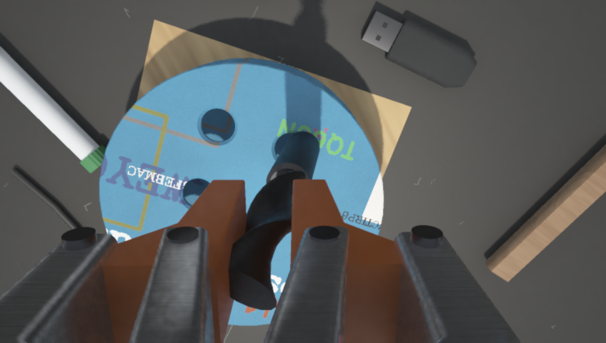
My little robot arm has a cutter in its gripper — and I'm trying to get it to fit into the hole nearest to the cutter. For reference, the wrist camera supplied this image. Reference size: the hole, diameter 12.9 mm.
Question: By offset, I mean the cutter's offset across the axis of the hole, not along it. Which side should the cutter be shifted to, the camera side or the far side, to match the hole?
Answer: The far side, 1.6 mm.

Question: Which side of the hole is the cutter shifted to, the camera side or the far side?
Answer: The camera side, 1.6 mm.

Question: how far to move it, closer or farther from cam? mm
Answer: farther, 1.6 mm

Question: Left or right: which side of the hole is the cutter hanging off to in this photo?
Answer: right

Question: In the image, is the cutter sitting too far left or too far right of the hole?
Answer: Right

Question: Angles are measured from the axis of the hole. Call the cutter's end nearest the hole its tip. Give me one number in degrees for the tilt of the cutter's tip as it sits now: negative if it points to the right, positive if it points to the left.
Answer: -7°

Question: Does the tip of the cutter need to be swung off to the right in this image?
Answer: No.

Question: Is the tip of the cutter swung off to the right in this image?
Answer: Yes.
